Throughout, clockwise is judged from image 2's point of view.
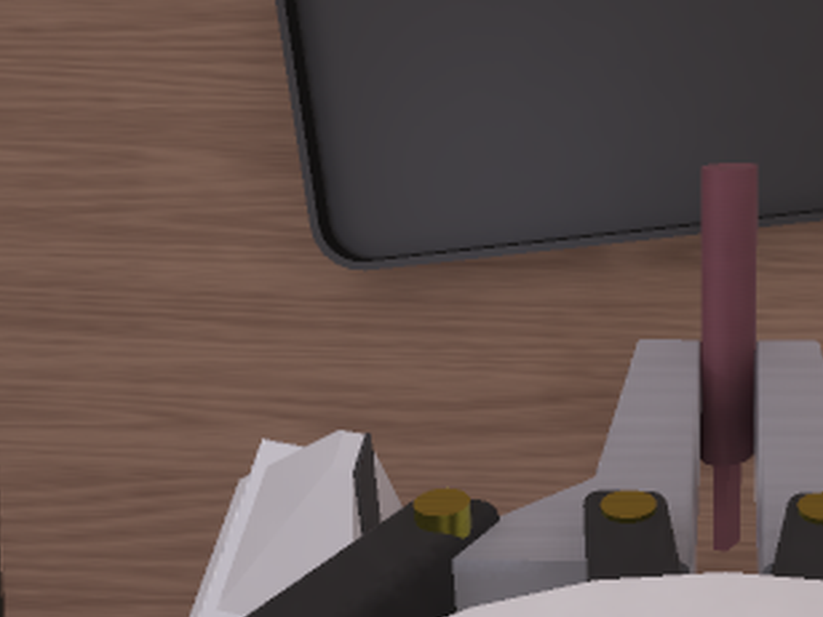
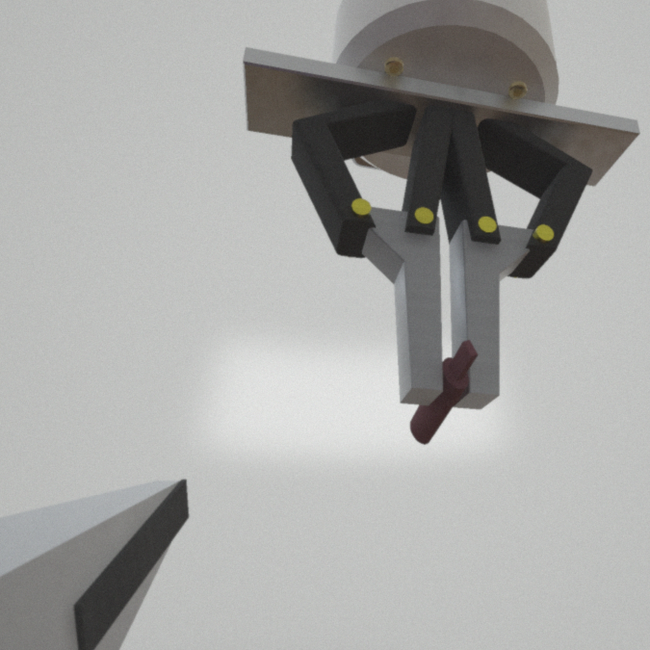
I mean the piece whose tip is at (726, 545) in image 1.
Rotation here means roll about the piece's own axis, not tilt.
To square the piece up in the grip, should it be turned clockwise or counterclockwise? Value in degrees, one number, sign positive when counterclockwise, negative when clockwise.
-23
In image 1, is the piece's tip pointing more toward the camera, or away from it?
Away
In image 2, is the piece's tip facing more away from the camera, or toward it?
Toward
